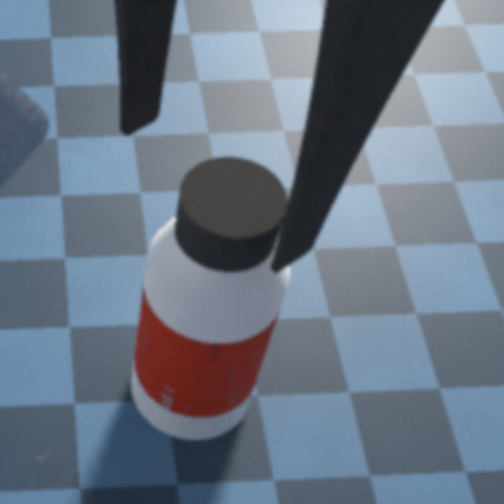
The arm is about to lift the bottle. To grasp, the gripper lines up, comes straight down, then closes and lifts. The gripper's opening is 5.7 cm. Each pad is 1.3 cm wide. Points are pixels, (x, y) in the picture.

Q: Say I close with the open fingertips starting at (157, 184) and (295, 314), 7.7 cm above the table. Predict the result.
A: It's held firmly, and lifts cleanly.
